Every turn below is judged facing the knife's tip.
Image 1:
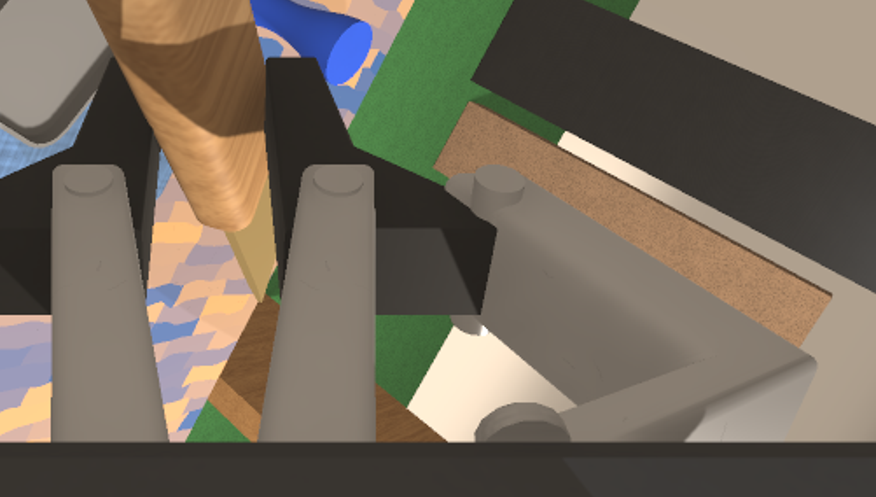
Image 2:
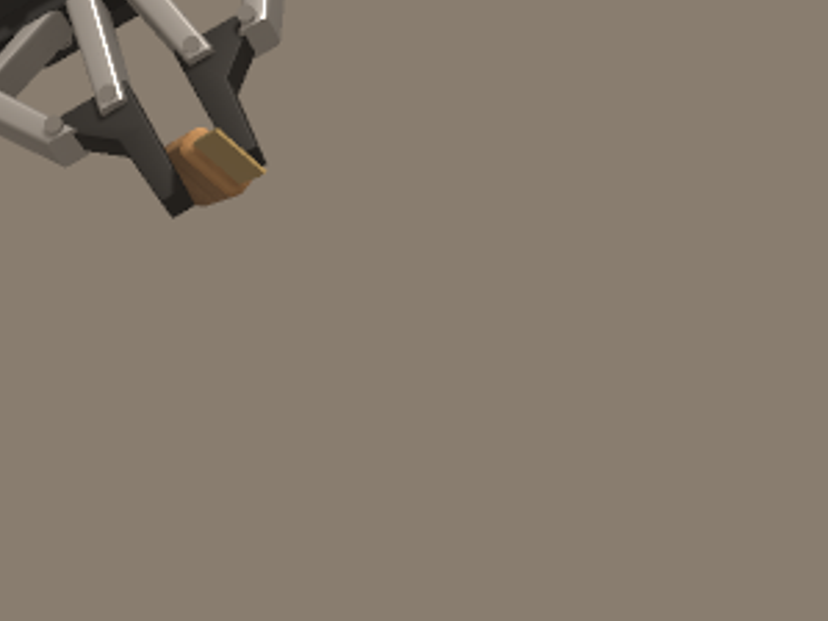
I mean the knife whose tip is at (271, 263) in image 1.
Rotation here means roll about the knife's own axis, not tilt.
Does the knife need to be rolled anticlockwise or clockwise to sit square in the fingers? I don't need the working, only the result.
Clockwise
